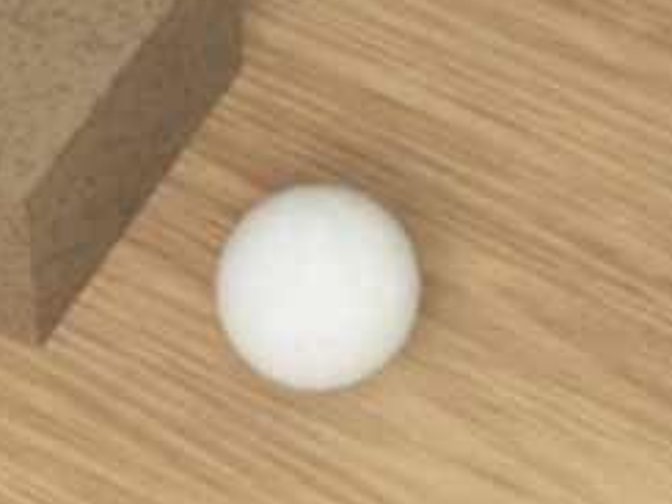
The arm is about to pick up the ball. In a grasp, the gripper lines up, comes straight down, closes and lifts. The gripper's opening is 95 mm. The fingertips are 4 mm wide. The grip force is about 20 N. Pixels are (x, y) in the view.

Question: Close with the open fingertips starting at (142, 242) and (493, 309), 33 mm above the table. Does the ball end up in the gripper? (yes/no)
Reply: yes
